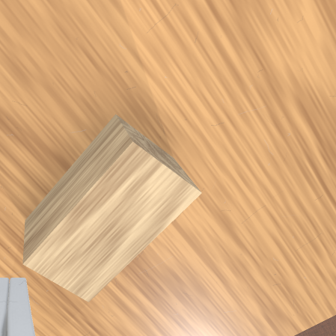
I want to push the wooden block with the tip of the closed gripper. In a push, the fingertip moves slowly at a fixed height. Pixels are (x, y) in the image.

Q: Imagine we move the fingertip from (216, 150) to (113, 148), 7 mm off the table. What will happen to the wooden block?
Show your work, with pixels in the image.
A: In the image, it goes mostly left.
The center of mass is at (102, 208). Projected to the push's height, it's at (97, 194).
The push's line passes above the center of mass.
Pushing left, above the center of mass, turns it counterclockwise.
Answer: It slides, and turns counterclockwise by about 30° (seen from above).
